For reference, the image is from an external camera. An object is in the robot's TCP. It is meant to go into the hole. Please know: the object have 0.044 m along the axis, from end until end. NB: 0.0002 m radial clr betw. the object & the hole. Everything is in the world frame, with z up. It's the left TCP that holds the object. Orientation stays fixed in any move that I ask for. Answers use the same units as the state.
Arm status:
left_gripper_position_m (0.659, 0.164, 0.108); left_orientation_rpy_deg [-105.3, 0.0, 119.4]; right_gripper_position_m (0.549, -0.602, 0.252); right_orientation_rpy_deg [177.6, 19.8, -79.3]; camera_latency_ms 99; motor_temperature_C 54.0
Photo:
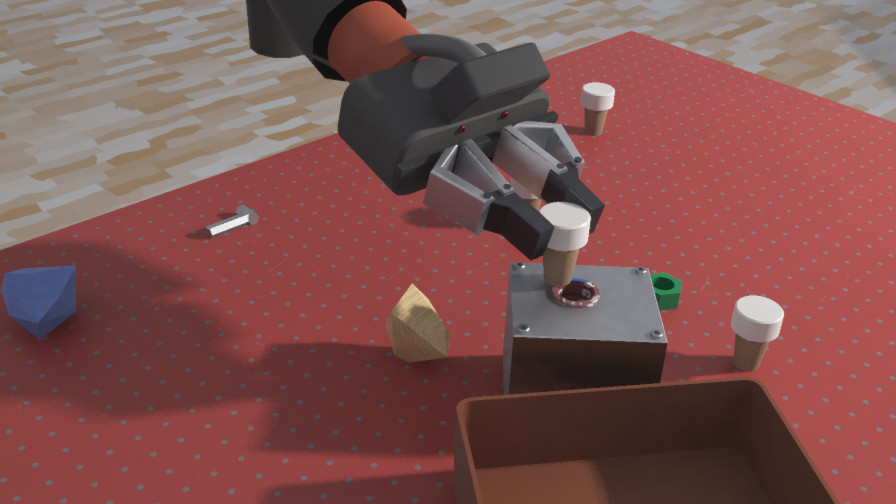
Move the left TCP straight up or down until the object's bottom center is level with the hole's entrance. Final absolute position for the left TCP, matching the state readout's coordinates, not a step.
(0.659, 0.164, 0.108)
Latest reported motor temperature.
54.0 C
